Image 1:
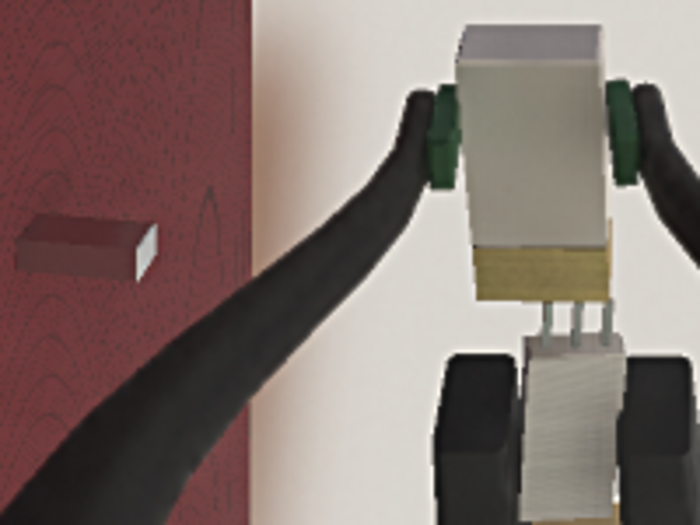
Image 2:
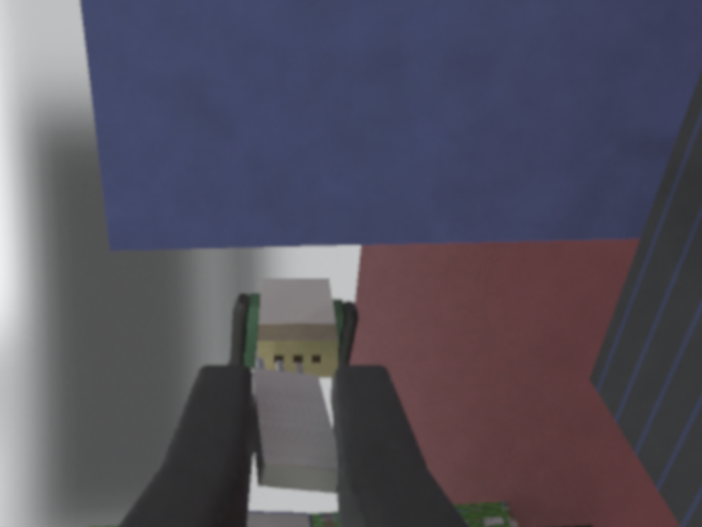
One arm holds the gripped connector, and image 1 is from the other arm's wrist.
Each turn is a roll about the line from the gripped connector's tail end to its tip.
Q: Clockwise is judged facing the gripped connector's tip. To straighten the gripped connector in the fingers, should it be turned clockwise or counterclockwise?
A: clockwise
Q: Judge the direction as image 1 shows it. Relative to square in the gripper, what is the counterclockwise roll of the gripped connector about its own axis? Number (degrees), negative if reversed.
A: 12
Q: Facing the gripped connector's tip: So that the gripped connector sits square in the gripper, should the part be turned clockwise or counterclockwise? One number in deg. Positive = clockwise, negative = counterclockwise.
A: 12
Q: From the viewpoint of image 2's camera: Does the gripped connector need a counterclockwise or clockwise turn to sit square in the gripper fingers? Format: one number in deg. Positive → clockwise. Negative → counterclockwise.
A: -12
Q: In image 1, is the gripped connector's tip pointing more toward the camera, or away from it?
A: toward
